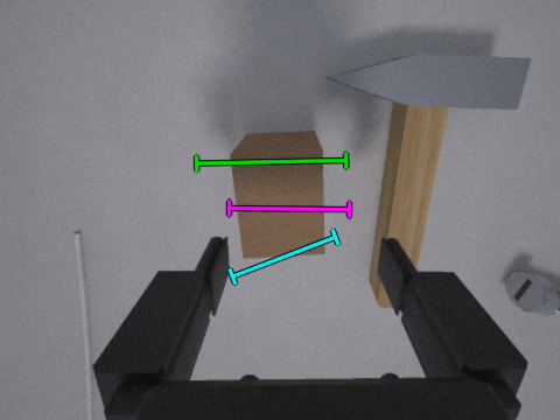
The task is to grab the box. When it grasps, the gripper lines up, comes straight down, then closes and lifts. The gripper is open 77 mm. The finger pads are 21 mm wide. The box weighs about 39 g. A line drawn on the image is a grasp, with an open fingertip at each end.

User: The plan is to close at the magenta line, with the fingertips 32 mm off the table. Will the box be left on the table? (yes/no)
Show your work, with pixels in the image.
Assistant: Open fingertips: (229, 208) and (349, 209)
Way in: clear.
The fingers overlap it by 15 mm from their tips.
Width at the pads: 50 mm
Once gripped, the pads press on it head-on.
Weight: about 39 g
Center of mass: (282, 188), 9 mm horizontally from the middle of where it's gripped
The pads can hold that.
Answer: no
